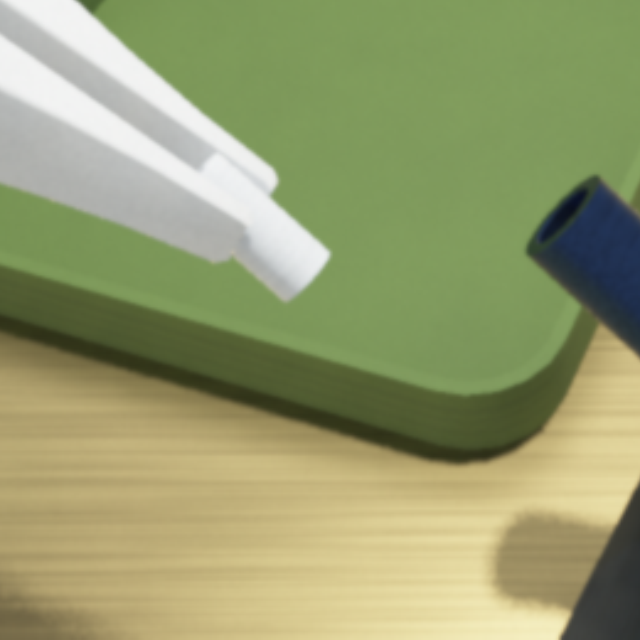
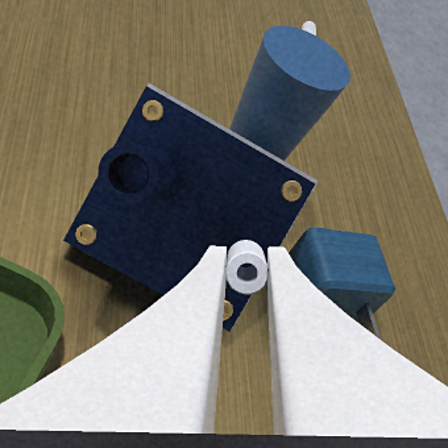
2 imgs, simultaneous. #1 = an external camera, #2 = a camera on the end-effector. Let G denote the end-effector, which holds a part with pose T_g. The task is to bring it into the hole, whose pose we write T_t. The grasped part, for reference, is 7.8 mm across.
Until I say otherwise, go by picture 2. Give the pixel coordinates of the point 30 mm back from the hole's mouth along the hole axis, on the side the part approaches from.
[101, 175]

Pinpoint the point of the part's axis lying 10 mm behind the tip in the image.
[246, 266]

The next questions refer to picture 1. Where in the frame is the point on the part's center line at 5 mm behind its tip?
[276, 249]

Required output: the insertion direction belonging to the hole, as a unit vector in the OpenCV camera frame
[0.71, 0.68, 0.16]

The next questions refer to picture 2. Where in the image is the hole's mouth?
[128, 173]

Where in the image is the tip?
[245, 258]

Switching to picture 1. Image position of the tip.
[306, 277]

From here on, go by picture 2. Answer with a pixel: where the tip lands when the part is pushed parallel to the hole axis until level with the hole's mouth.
[244, 244]

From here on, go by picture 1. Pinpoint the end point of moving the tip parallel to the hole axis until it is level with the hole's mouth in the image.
[444, 399]

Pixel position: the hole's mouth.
[562, 215]

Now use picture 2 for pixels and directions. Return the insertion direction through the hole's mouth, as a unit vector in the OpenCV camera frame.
[-0.01, -0.13, 0.99]

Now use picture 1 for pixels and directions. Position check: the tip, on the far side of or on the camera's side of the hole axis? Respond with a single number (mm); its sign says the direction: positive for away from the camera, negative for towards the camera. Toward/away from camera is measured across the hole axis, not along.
-18.1

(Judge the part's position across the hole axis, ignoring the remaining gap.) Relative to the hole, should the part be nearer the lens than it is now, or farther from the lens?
Farther

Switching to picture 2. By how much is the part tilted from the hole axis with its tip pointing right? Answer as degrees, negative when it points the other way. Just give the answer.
0
